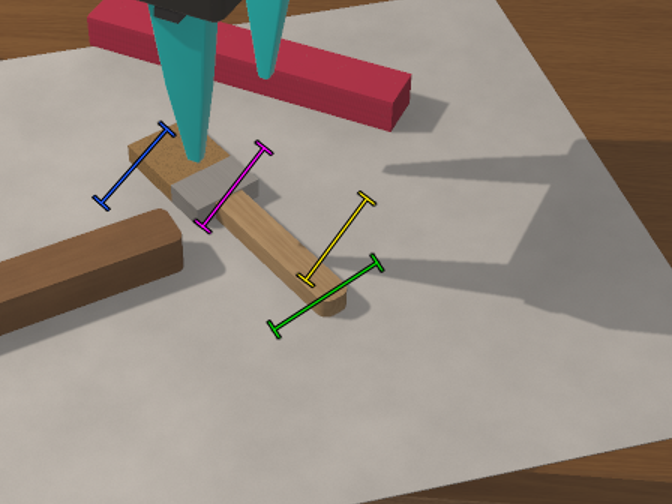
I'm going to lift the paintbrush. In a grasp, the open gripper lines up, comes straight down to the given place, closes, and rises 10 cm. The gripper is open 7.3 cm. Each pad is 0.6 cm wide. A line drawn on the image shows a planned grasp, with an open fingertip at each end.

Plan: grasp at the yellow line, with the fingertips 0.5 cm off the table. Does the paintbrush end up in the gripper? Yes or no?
No
